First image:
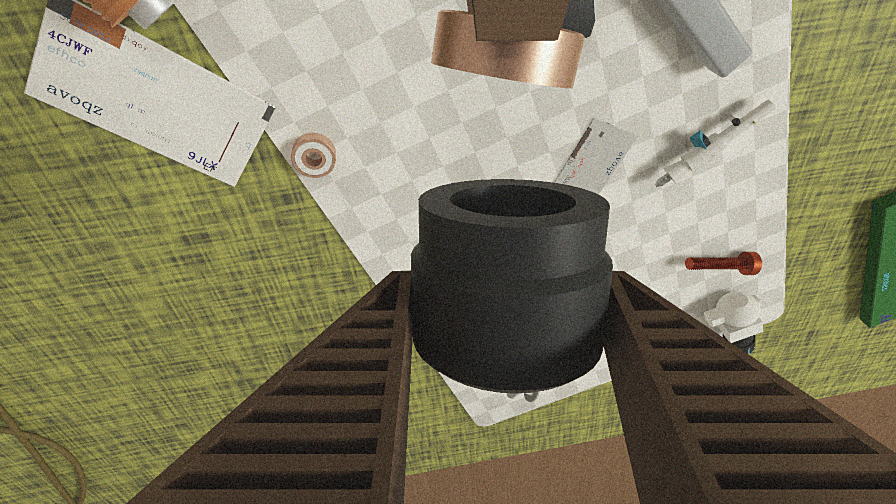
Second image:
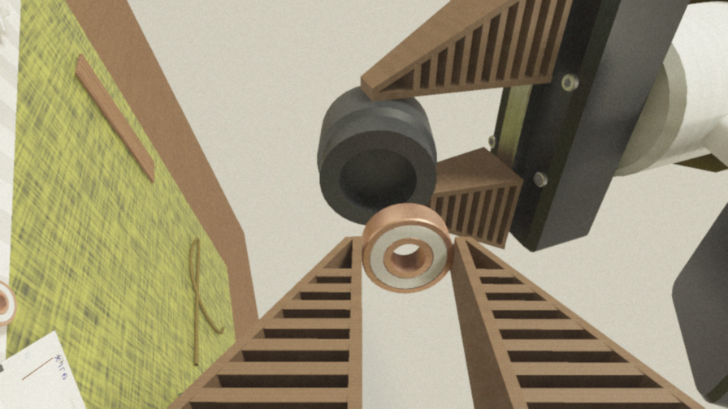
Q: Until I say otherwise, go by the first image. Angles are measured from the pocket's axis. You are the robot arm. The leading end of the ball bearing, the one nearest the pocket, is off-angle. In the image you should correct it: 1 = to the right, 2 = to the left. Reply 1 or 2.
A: 1
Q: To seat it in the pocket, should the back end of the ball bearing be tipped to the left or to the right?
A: left
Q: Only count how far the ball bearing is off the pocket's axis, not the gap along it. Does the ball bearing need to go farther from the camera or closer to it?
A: Farther from the camera, by 6.0 mm.
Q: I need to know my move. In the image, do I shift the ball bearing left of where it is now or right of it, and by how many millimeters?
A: Right of it, 2.4 mm
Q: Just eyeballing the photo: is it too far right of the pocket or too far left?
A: It's too far left.
